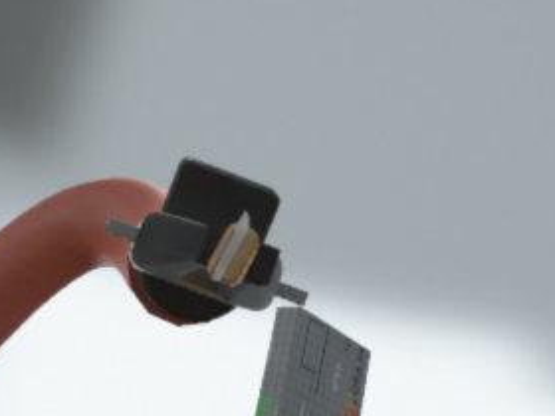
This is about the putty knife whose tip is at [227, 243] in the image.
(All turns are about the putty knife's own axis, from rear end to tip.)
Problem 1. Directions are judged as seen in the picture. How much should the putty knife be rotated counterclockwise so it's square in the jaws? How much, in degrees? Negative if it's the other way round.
8.3
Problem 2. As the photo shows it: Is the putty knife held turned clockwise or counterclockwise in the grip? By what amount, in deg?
clockwise, 8.3 degrees
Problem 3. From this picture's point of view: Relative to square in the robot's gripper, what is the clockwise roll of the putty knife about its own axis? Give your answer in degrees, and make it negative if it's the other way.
8.3
